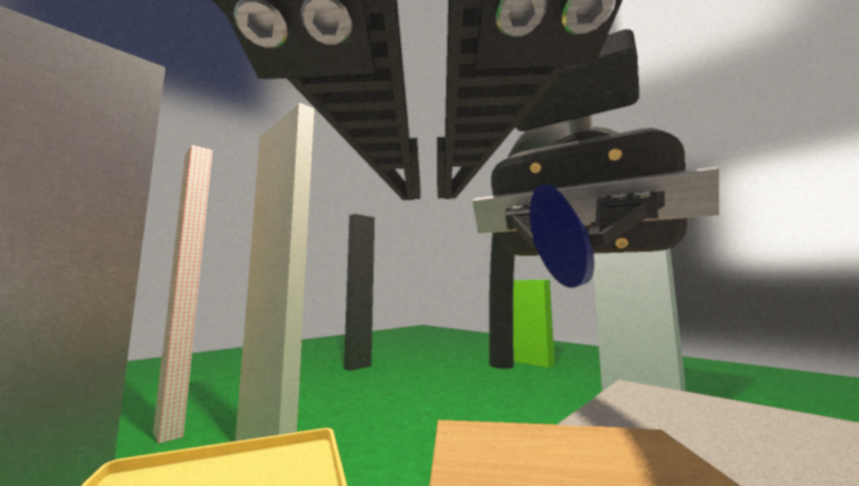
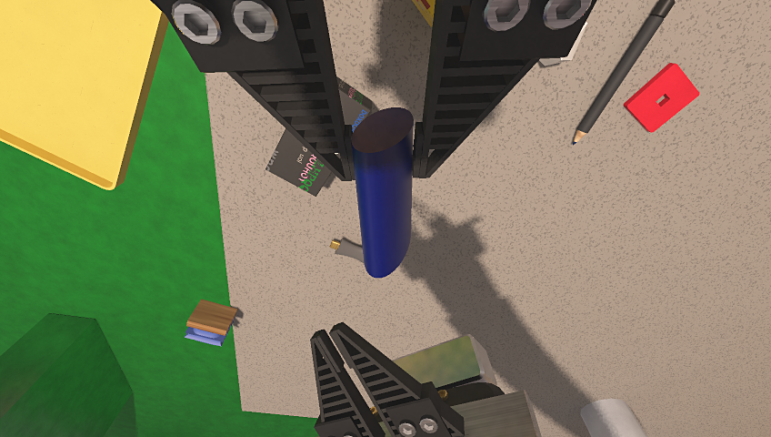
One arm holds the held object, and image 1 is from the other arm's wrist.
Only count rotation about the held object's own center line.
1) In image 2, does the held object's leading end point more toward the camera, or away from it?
away

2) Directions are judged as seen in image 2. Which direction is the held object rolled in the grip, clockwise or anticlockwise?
clockwise
